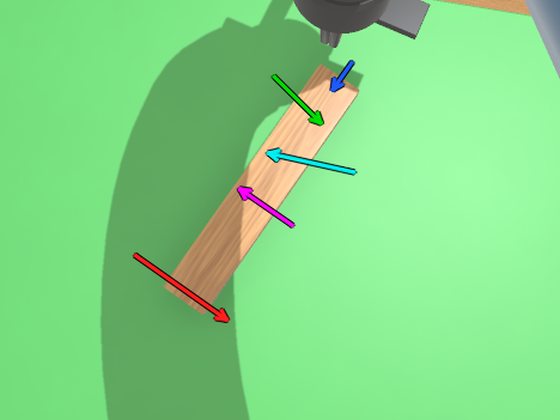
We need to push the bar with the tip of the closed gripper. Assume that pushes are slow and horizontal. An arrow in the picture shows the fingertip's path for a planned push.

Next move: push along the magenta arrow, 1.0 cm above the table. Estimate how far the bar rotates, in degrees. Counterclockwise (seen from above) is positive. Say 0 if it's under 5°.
-20
